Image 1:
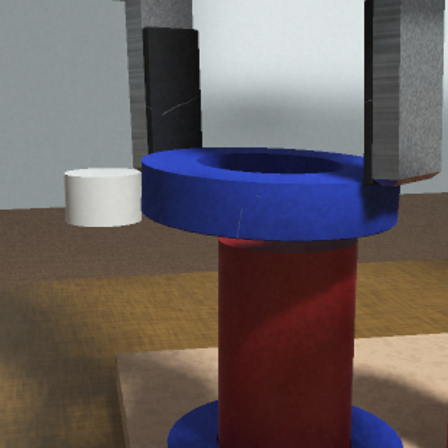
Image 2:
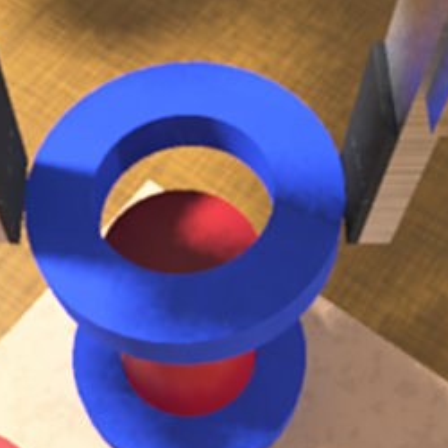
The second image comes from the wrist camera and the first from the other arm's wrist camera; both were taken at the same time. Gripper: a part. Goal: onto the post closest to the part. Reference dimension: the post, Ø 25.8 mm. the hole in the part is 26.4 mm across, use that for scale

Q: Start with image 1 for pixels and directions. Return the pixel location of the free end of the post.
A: (287, 237)

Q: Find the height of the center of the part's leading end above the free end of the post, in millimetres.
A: 5.2 mm

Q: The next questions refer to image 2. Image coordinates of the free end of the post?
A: (179, 260)

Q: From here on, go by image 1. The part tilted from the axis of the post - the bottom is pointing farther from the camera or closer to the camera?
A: Farther

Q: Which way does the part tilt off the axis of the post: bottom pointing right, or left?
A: Left

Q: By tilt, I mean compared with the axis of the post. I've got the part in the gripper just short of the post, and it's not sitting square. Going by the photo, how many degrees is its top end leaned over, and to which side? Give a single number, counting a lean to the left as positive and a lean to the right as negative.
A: -2.2°

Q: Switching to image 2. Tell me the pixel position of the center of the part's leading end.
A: (187, 219)

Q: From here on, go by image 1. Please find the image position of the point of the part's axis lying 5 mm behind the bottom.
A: (269, 184)

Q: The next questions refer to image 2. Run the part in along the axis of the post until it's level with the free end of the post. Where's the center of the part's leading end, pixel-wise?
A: (188, 235)

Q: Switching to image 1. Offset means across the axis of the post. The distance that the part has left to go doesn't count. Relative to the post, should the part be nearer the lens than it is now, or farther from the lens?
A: Farther

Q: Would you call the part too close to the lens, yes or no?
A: Yes

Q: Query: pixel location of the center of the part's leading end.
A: (267, 212)

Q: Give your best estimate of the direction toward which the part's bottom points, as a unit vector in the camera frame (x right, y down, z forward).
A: [-0.03, 0.97, 0.24]

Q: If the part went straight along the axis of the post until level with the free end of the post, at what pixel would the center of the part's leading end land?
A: (267, 240)

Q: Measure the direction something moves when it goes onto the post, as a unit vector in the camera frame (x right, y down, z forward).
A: [0.01, 0.98, 0.21]

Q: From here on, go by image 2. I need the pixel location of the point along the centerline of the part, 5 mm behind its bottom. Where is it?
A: (184, 203)

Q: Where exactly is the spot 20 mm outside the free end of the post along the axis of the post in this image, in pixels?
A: (173, 197)

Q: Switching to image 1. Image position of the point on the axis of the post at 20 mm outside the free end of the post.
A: (289, 129)

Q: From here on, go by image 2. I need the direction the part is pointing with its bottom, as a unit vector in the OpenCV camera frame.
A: [0.09, 0.48, 0.87]
